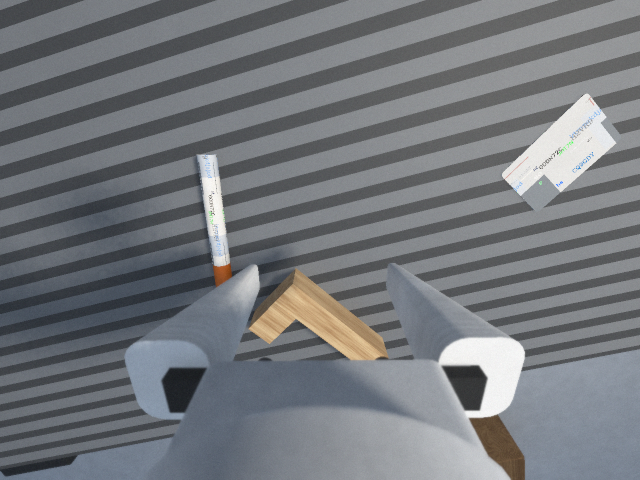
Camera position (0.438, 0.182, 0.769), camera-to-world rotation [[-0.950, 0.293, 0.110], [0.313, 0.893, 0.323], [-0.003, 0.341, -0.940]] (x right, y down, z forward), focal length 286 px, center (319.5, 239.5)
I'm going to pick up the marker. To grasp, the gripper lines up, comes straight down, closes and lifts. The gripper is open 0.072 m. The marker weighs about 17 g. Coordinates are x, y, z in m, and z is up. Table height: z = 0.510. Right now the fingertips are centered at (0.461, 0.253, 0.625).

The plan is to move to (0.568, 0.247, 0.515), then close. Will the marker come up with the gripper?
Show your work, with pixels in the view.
Open fingertips: (176, 249) and (250, 248)
Their height above the table: 0.005 m
Way in: clear.
The fingers overlap it by 0.011 m from their tips.
Width at the pads: 0.016 m
Once gripped, the pads press on it head-on.
Weight: about 17 g
Center of mass: (217, 233), 0.017 m horizontally from the middle of where it's gripped
The pads can hold that.
Answer: Yes.
